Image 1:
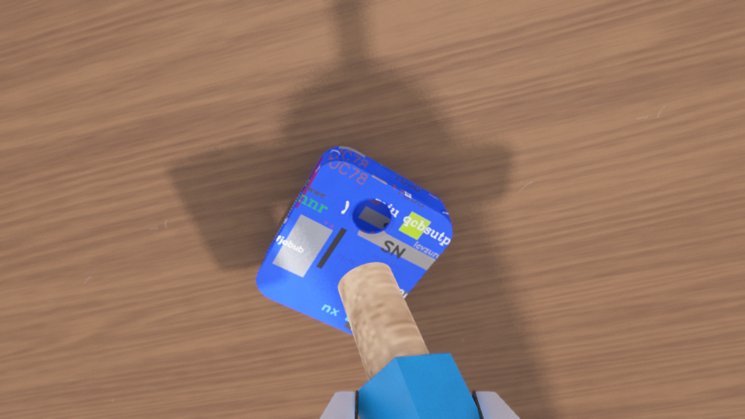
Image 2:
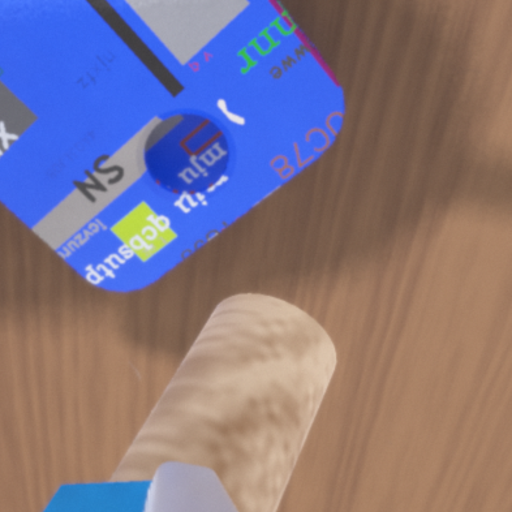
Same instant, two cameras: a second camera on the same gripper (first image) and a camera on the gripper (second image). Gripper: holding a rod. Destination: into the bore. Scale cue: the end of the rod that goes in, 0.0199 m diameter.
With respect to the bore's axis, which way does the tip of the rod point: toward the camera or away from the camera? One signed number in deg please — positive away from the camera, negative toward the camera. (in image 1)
-19
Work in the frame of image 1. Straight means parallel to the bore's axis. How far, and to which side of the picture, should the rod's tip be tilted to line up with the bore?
20° to the right
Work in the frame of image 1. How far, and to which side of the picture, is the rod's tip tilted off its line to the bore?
20° to the left
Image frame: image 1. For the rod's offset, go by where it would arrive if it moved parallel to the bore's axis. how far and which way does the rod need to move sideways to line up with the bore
3 mm right
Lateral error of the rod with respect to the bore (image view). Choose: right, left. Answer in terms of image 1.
Left
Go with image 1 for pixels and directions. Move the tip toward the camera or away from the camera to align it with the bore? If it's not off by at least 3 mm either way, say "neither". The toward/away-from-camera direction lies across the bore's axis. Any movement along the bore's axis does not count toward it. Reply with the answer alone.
Away
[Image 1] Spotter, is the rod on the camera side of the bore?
Yes
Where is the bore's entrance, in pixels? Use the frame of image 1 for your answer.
[371, 218]
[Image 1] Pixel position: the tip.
[364, 280]
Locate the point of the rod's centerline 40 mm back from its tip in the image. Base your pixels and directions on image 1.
[409, 393]
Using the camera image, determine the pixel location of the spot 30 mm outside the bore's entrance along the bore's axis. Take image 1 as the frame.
[371, 249]
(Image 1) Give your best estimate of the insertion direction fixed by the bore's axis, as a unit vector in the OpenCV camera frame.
[0.00, -0.46, 0.89]
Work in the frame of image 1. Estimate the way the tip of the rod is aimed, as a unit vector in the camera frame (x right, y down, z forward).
[-0.33, -0.69, 0.64]
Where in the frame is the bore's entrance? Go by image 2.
[185, 158]
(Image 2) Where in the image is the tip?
[271, 342]
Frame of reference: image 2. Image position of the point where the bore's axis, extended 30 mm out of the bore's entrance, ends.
[180, 207]
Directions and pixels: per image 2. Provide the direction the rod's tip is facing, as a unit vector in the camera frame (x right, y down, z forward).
[0.49, -0.63, 0.60]
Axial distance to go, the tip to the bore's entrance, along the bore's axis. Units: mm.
74 mm
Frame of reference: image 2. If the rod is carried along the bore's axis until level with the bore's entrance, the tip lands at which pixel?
[248, 167]
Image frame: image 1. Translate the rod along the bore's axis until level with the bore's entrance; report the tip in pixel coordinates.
[367, 192]
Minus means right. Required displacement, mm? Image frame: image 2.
16 mm
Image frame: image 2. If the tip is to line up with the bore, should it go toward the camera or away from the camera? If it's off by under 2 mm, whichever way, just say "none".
Toward
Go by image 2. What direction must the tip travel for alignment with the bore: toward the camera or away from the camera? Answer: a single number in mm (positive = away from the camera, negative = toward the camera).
-3
